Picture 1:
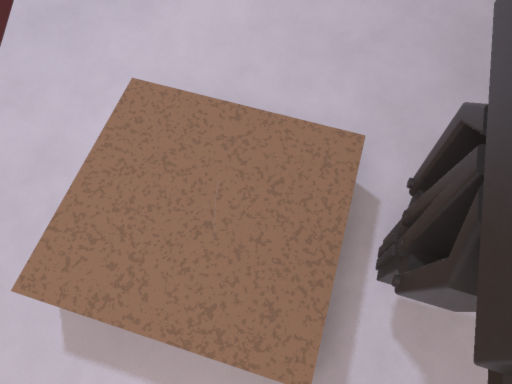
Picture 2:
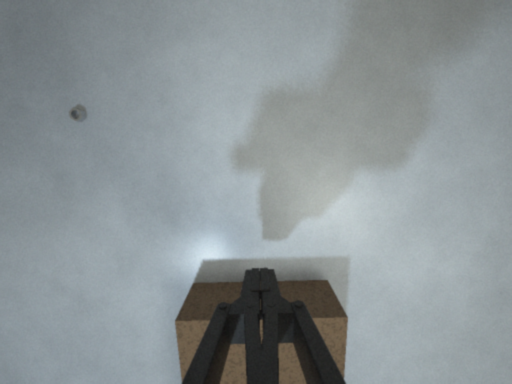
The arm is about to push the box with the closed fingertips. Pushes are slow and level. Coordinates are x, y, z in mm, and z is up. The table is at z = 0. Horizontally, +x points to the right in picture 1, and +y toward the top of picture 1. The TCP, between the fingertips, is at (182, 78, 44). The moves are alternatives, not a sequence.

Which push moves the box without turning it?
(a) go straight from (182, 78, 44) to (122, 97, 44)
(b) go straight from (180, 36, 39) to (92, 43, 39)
(a)
